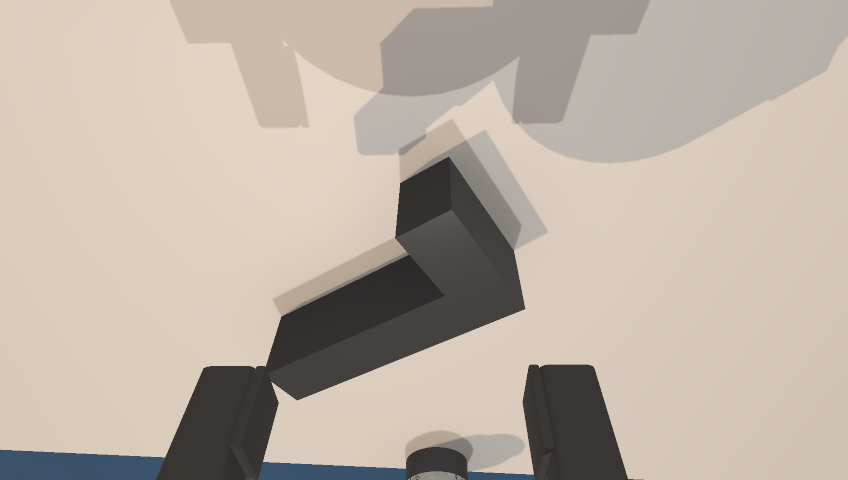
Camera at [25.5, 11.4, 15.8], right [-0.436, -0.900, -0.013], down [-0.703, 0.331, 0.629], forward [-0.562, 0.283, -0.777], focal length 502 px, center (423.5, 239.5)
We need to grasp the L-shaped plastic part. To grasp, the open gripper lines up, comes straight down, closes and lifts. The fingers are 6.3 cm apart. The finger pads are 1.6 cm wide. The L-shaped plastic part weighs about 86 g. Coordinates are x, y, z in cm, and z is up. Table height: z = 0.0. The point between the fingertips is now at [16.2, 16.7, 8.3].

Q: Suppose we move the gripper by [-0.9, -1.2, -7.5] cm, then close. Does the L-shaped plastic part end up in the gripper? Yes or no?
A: Yes

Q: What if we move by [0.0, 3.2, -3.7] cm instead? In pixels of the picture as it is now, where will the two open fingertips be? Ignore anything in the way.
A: [221, 311] and [413, 309]

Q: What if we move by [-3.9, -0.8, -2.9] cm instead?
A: [385, 366] and [574, 366]

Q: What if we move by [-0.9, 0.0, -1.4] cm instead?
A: [304, 359] and [528, 358]
